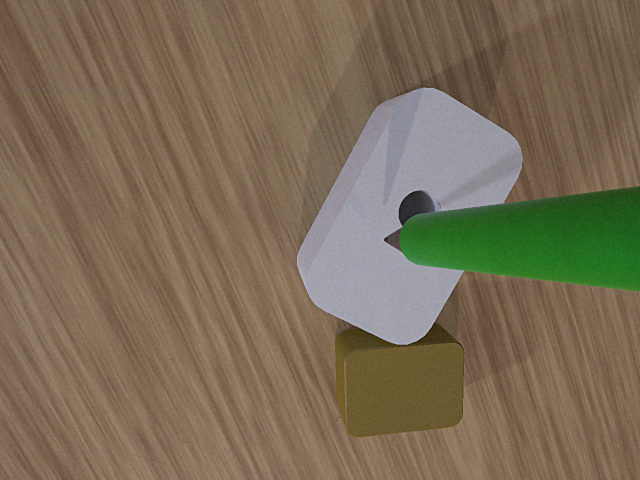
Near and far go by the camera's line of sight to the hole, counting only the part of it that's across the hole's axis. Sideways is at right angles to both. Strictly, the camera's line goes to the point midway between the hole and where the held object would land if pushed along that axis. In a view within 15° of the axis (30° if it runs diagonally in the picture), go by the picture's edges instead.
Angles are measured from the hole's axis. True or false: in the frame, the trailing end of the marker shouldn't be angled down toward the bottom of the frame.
False

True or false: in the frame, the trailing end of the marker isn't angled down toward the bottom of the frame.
True

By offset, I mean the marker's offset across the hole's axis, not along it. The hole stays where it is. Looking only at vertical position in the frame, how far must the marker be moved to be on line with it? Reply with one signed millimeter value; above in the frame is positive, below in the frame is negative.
+12.0 mm

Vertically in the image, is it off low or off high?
Low

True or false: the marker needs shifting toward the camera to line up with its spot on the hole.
False
